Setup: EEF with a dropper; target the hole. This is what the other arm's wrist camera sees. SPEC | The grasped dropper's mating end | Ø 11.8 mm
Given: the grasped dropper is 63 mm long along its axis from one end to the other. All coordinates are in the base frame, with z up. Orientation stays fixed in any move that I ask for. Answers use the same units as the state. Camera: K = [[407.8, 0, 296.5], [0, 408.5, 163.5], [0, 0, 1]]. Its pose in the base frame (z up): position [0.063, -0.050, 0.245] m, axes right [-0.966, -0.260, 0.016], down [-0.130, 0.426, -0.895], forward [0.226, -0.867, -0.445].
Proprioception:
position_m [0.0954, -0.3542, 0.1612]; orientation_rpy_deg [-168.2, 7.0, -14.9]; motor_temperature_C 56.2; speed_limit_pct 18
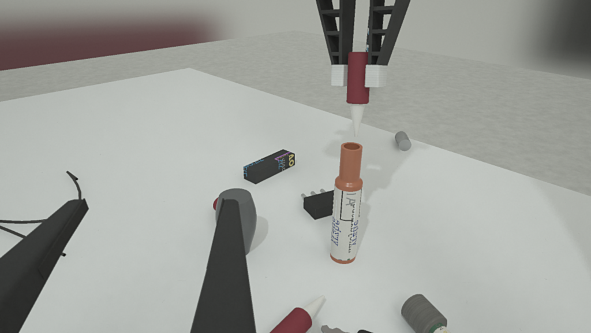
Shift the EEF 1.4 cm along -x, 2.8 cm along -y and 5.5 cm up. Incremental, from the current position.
[-0.0140, -0.0280, 0.0550]
